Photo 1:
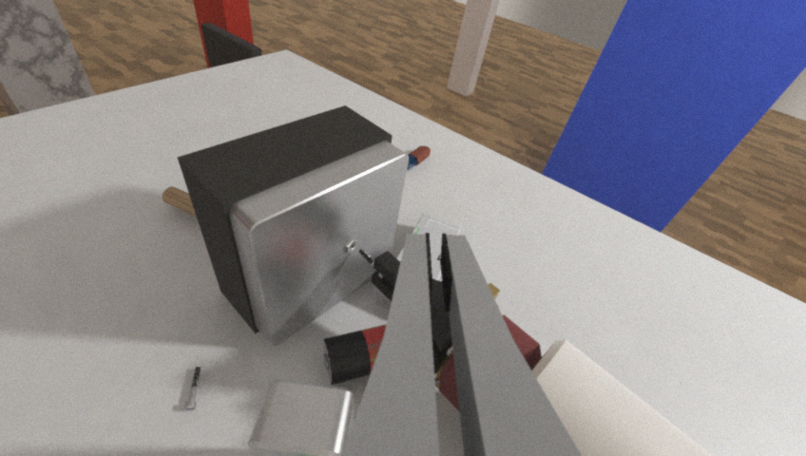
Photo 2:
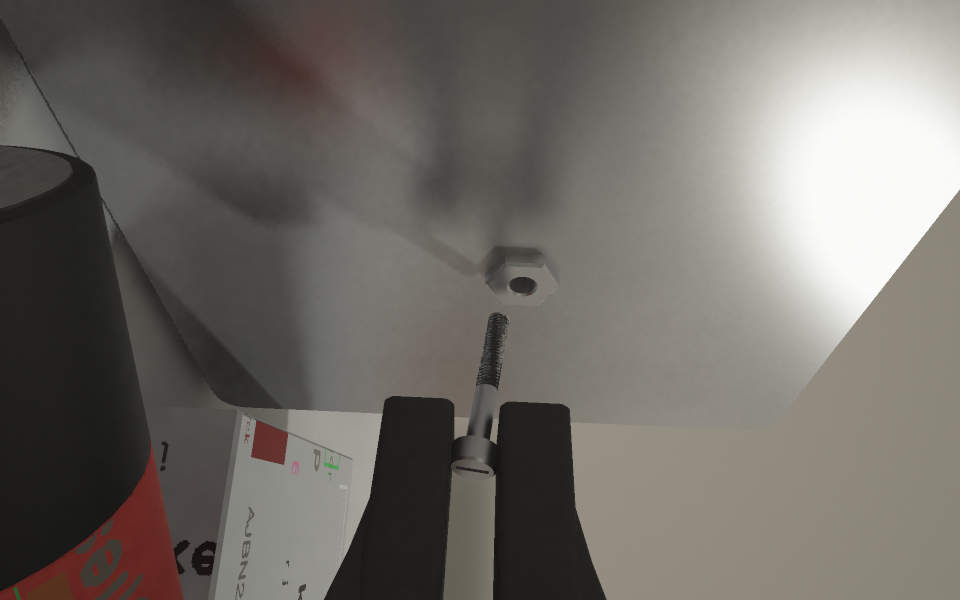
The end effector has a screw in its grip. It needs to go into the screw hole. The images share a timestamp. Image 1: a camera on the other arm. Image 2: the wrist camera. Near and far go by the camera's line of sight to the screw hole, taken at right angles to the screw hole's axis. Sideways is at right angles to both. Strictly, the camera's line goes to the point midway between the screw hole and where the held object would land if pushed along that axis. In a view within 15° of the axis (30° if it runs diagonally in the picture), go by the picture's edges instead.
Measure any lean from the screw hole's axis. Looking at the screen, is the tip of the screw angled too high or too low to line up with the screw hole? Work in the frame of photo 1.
Too high
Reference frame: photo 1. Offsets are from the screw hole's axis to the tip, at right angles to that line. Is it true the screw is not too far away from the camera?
No
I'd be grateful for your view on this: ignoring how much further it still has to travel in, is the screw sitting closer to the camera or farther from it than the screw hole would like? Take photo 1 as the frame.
farther
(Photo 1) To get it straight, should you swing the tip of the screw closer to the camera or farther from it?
farther
